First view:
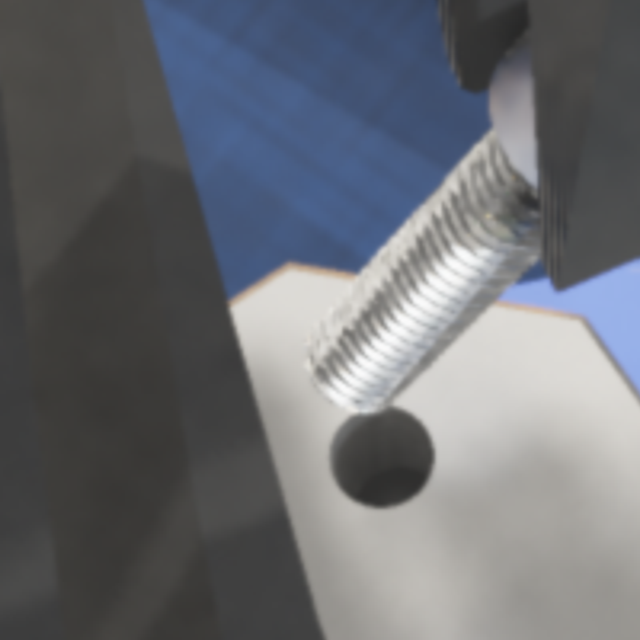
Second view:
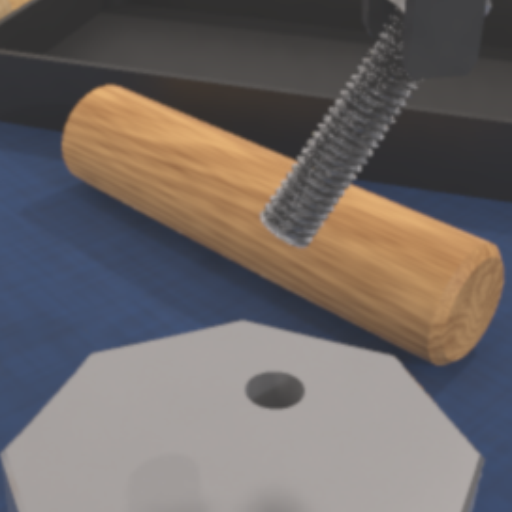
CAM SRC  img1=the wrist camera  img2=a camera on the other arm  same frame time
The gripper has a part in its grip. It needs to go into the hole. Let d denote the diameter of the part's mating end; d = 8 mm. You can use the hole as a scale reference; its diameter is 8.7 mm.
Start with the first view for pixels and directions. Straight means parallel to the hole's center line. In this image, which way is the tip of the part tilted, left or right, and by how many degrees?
Left, 29 degrees

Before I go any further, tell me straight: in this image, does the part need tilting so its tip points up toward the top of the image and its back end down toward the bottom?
Yes

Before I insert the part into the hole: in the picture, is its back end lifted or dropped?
Lifted

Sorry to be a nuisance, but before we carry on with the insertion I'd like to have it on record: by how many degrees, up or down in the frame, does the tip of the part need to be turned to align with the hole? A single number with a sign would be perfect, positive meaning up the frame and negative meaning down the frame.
+12°
